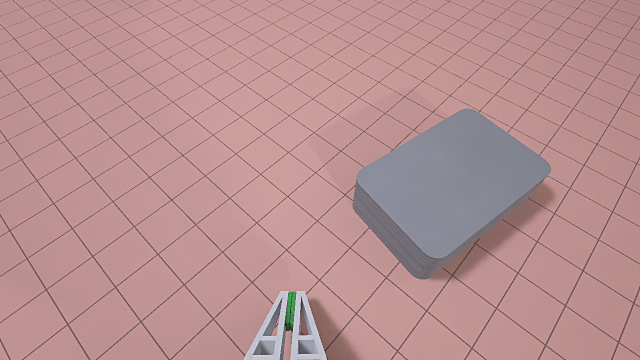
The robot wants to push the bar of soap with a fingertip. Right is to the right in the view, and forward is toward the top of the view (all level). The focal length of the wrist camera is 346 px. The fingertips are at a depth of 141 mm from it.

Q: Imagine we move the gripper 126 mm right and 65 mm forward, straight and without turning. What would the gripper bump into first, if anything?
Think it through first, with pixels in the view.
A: Path of the gripper's tip: [292, 295] to [541, 169]
Height above the table: 8 mm to 8 mm
After 46 mm, a finger hits the bar of soap at [397, 244].
Answer: The bar of soap
